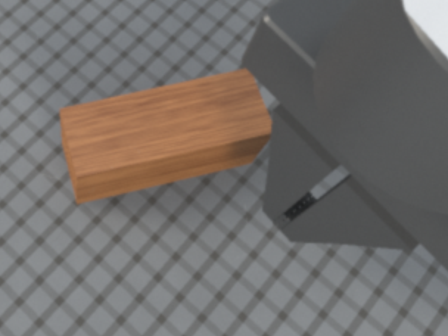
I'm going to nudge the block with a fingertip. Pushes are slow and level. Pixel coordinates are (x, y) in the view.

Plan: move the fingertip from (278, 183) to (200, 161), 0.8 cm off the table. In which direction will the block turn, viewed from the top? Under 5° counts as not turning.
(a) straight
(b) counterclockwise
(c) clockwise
b
